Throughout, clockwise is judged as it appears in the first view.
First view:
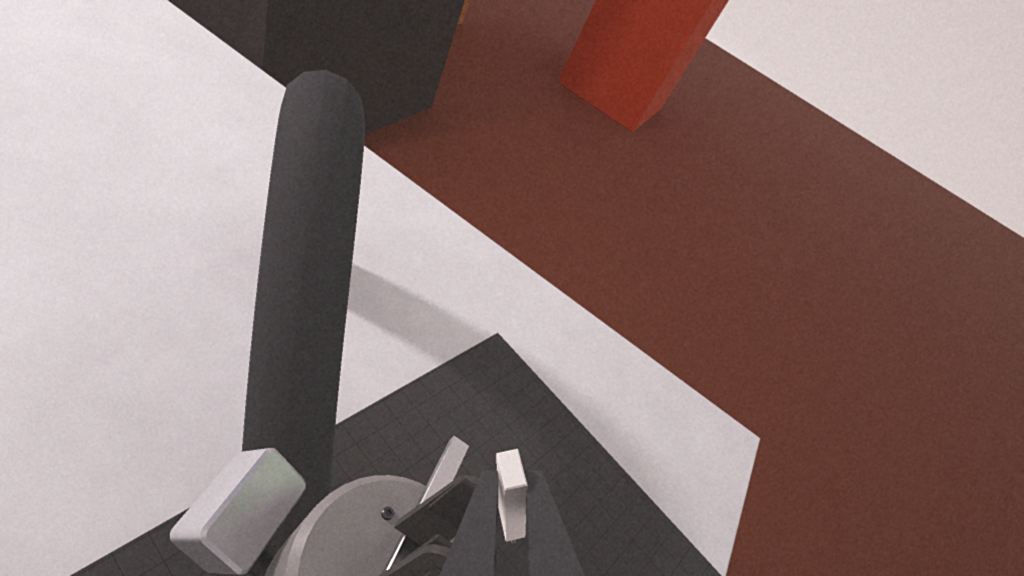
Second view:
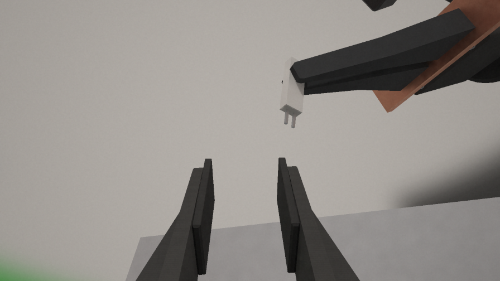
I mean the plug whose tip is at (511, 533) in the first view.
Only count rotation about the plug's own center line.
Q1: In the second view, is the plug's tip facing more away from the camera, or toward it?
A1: Toward

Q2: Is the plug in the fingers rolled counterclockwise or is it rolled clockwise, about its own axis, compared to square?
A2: Counterclockwise

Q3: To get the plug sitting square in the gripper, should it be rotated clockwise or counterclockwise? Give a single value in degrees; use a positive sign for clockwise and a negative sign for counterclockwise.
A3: 13
